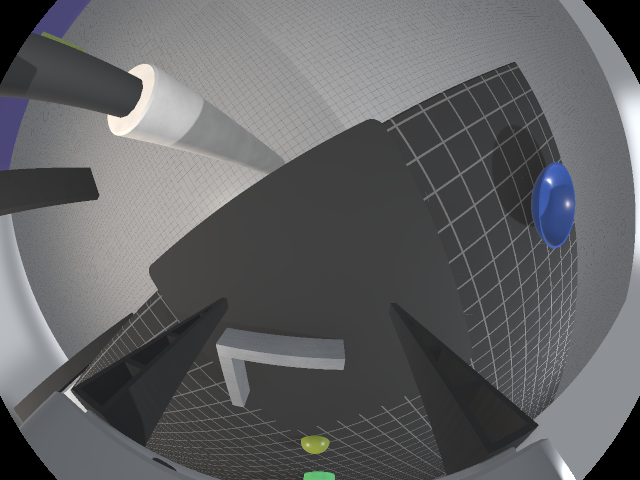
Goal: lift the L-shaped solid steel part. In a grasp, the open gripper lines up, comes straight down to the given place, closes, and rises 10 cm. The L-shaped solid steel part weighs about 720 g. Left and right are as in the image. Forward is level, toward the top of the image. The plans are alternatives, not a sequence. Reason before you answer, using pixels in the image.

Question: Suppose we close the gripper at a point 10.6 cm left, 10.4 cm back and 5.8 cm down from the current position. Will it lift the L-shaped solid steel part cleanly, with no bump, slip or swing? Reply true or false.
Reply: Open fingertips: [183, 348] and [259, 363]
Their height above the table: 1.5 cm
Way in: clear.
The fingers overlap it by 1.5 cm from their tips.
Width at the pads: 1.4 cm
Once gripped, the pads press on it head-on.
Weight: about 720 g
Center of mass: [259, 362], 3.3 cm horizontally from the middle of where it's gripped
The pads can hold that.
Answer: true

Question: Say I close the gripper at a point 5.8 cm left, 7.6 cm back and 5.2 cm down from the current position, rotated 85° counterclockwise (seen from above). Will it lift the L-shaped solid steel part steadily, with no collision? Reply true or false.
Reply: Open fingertips: [256, 378] and [251, 304]
Their height above the table: 2.0 cm
Way in: clear.
The fingers overlap it by 1.0 cm from their tips.
Width at the pads: 1.4 cm
Once gripped, the pads press on it head-on.
Weight: about 720 g
Center of mass: [259, 362], 2.1 cm horizontally from the middle of where it's gripped
The pads can hold that.
Answer: true

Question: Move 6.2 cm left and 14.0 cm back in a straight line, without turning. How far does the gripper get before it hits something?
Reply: Path of the gripper's tip: [306, 308] to [246, 423]
Height above the table: 7.2 cm to 7.2 cm
Nothing is in the way.
Answer: All the way

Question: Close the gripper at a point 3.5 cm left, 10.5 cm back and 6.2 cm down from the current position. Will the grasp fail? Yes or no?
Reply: Open fingertips: [237, 357] and [326, 365]
Their height above the table: 1.0 cm
Way in: a finger hits the L-shaped solid steel part at [232, 371].
Answer: Yes

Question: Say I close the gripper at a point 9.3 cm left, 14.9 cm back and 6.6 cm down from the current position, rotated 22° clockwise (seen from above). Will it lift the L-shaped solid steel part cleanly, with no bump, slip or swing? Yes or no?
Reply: Open fingertips: [203, 363] and [275, 394]
Their height above the table: 0.7 cm
Way in: clear.
The fingers overlap it by 2.4 cm from their tips.
Width at the pads: 1.8 cm
Once gripped, the pads press on it about 15° from head-on.
Weight: about 720 g
Center of mass: [259, 362], 5.9 cm horizontally from the middle of where it's gripped
That's more twist than the pads can resist.
Answer: No

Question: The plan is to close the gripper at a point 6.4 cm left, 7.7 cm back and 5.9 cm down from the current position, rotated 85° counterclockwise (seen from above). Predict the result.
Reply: Open fingertips: [252, 373] and [247, 300]
Their height above the table: 1.3 cm
Way in: clear.
The fingers overlap it by 1.7 cm from their tips.
Width at the pads: 1.4 cm
Once gripped, the pads press on it head-on.
Weight: about 720 g
Center of mass: [259, 362], 2.4 cm horizontally from the middle of where it's gripped
The pads can hold that.
Answer: It's held firmly, and lifts cleanly.
